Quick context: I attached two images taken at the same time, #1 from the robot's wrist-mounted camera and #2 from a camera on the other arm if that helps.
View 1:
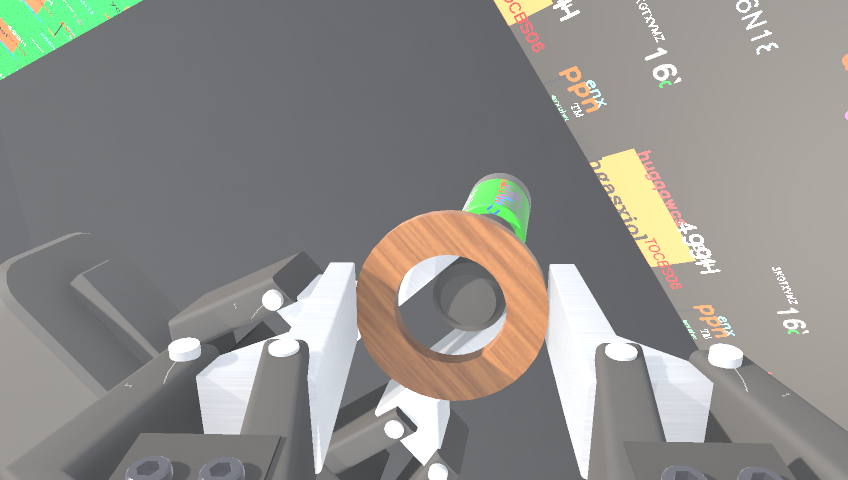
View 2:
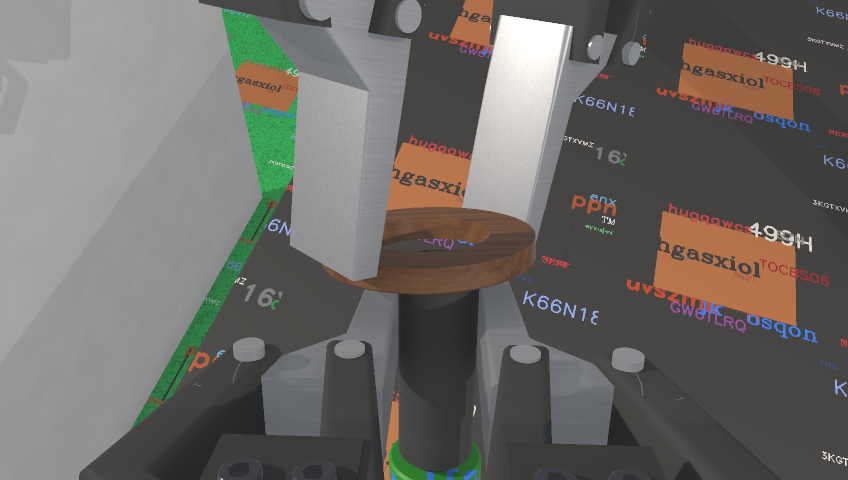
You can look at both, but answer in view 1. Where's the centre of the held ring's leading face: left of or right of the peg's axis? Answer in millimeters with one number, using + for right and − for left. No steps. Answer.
-3.0

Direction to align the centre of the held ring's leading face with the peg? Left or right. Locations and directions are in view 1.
right

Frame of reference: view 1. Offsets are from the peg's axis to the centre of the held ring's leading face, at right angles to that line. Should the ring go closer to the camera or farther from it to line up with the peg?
Closer

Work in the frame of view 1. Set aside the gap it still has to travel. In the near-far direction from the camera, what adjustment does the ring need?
Move it nearer the camera.

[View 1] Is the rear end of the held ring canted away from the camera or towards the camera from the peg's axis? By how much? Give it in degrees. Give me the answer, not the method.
5° towards

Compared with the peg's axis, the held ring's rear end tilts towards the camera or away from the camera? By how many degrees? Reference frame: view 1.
5° towards
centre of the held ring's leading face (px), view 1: (452, 303)
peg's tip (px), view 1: (468, 301)
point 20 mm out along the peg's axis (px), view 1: (455, 341)
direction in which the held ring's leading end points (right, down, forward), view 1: [0.16, -0.21, 0.96]
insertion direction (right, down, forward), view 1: [0.18, -0.29, 0.94]
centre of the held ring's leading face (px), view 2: (428, 256)
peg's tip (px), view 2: (439, 260)
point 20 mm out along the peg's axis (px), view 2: (441, 159)
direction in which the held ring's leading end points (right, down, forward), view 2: [0.03, 0.96, 0.29]
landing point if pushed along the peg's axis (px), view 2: (428, 264)
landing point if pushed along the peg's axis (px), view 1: (453, 300)
